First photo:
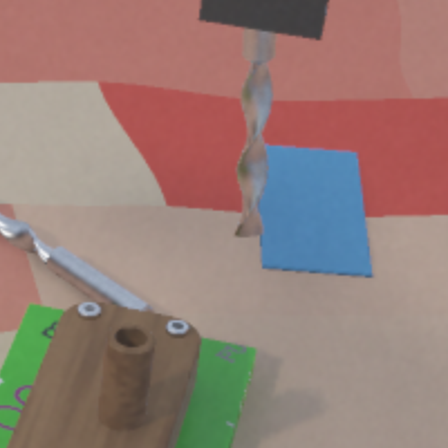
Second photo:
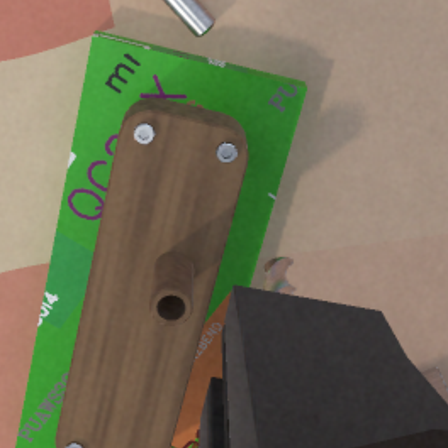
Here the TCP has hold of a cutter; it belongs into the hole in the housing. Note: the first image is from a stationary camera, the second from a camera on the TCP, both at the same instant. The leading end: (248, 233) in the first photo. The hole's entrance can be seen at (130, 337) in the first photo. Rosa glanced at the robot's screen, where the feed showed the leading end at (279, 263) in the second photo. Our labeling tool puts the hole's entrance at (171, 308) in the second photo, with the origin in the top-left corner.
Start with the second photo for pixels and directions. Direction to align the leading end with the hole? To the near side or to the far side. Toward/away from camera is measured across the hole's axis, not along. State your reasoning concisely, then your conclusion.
The second photo: leading end at (279, 263), hole at (171, 308)
The first photo: leading end at (248, 233), hole at (130, 337)
Let g be the gap along the axis, d the offset away from the second photo's camera, and s the offset to the right in the second photo
s ≈ 22.7 mm
In the second photo it looks -10.1 mm out along the axis: 0.48 g + 0.87 d - 0.1 s = -10.1
In the first photo it looks 22.5 mm out along the axis: 0.81 g - 0.58 d + 0.08 s = 22.5
Solving: g = 13.7 mm, d = -16.6 mm
So: far side
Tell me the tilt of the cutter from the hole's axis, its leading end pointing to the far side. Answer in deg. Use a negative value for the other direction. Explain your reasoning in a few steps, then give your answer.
Leading end at (279, 263)
10 mm back along its center line: (279, 281)
If it were straight, that would be at (283, 287)
The difference has a component of 5.3 px to the near side
At about 4.72 px/mm, that's 5.3 / 4.72 = 1.1 mm
Its back end leans asin(1.1 / 10) = 6° that way, so its leading end points to the far side
So: 6
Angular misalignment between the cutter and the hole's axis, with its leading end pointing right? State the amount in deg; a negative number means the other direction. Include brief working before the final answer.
Leading end at (279, 263)
10 mm back along its center line: (279, 281)
If it were straight, that would be at (283, 287)
The difference has a component of 3.6 px left
At about 5.32 px/mm, that's 3.6 / 5.32 = 0.7 mm
Its back end leans asin(0.7 / 10) = 4° that way, so its leading end points right
So: 4
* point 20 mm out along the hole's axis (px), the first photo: (141, 249)
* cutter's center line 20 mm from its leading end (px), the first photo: (254, 138)
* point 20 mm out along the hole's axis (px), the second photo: (167, 356)
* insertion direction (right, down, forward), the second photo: [-0.05, -0.42, 0.91]
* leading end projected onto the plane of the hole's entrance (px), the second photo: (274, 235)
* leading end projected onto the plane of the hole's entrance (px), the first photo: (239, 292)
